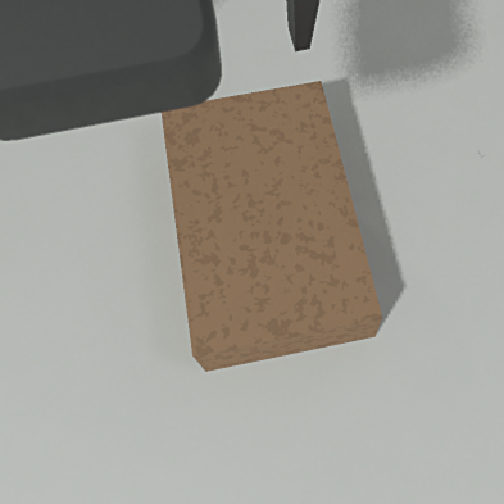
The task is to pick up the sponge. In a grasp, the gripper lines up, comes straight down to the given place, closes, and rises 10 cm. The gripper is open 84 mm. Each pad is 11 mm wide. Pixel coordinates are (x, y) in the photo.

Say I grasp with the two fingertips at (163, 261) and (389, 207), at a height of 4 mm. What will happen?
It's held firmly, and lifts cleanly.
